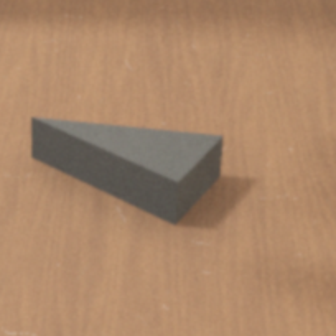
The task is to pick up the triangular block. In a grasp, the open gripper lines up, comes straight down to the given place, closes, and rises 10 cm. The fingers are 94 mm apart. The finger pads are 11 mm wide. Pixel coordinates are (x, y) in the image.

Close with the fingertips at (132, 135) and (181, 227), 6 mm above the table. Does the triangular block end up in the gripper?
Yes.
